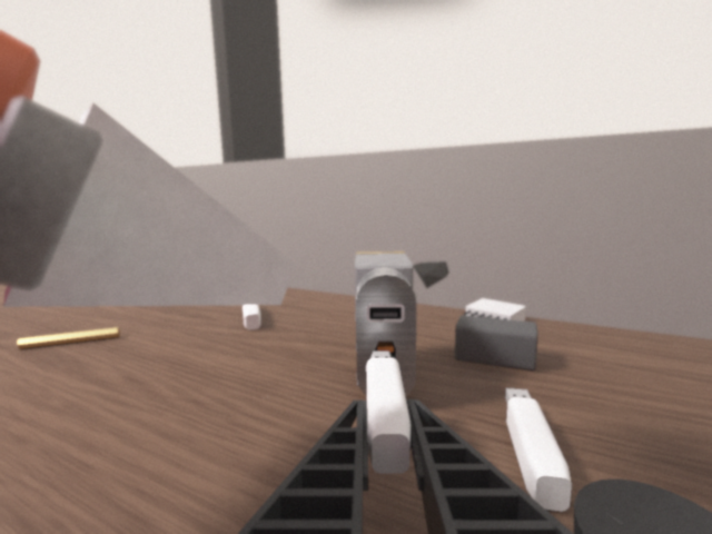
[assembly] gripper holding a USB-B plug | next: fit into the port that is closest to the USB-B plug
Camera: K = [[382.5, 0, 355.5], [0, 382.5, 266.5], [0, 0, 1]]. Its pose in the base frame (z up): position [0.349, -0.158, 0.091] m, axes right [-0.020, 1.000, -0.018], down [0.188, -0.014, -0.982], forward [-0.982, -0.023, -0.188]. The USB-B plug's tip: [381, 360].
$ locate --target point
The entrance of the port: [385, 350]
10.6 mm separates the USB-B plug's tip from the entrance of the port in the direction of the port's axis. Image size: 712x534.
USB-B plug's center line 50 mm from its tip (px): [389, 446]
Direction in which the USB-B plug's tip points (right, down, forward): [0.02, -0.19, 0.98]
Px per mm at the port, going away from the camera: 2.3
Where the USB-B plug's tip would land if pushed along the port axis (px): [379, 348]

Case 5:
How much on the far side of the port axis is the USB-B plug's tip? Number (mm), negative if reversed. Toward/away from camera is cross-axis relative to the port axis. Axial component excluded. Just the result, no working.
-0.8

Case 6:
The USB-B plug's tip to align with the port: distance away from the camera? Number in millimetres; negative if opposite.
0.8

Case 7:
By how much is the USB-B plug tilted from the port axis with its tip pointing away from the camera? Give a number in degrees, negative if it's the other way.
0

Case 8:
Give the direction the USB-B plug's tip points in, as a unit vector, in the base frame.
[-1.00, 0.00, 0.00]

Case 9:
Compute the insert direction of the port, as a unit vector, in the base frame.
[-1.00, 0.00, 0.00]

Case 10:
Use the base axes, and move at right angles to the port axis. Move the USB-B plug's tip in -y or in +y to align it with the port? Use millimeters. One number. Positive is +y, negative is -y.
2.3

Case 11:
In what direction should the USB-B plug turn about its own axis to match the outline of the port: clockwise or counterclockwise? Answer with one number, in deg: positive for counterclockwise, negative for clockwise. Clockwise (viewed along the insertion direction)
0
